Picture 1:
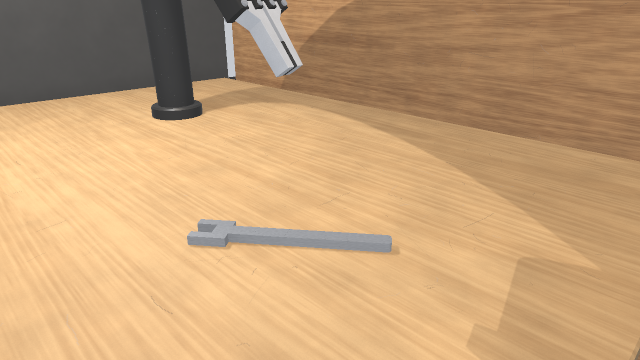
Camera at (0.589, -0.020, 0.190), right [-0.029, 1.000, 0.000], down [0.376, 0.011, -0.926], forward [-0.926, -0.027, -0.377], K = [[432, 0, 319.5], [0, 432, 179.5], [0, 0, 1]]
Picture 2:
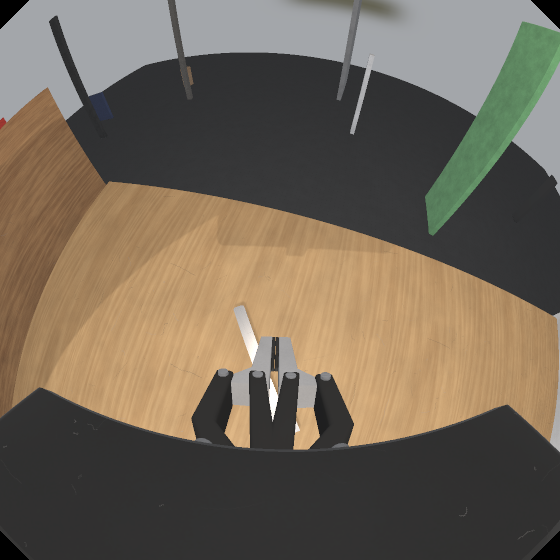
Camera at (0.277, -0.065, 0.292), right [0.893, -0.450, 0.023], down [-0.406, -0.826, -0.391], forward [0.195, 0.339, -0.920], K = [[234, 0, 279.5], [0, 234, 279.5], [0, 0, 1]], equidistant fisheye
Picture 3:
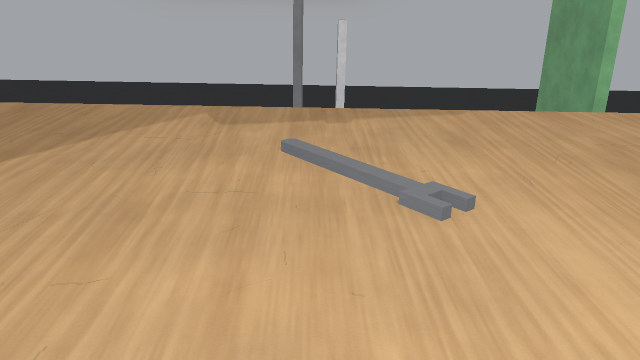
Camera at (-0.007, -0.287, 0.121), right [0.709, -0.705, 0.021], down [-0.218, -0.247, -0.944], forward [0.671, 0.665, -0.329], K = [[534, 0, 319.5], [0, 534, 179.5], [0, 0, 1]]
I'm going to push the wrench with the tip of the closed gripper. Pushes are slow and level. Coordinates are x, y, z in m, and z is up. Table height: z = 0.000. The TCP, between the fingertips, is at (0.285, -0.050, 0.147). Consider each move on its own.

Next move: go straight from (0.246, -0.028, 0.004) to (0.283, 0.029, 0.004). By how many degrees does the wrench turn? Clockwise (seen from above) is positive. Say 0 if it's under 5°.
11

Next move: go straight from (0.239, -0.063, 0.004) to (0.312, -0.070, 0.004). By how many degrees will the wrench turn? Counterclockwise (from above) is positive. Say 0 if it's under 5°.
31

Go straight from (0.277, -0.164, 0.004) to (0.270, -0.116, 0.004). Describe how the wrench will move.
It slides along with almost no turn.
